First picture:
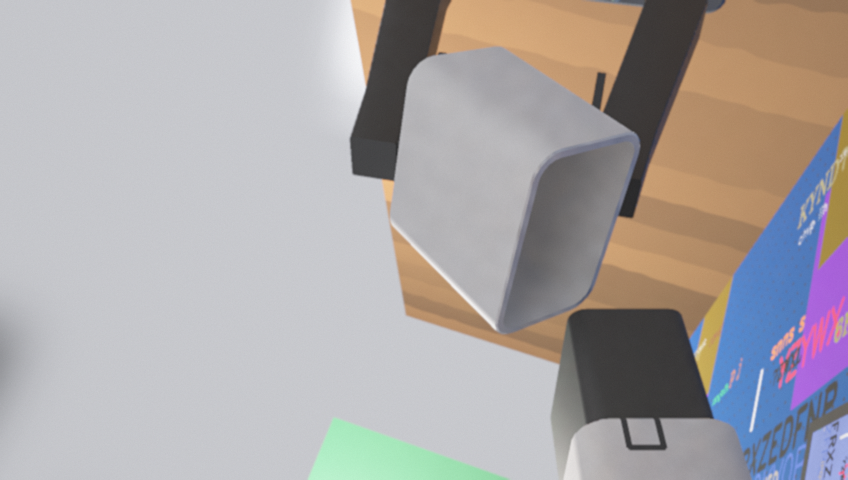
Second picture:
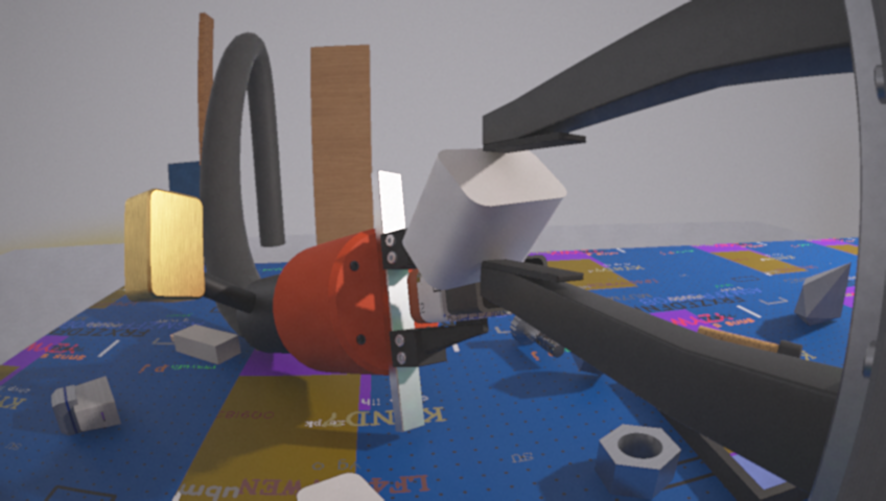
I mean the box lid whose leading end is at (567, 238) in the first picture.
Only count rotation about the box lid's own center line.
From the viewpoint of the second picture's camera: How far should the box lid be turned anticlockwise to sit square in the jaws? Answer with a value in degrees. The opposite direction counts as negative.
-9
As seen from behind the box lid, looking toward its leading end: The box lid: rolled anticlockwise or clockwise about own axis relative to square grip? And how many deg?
Anticlockwise, 9 deg
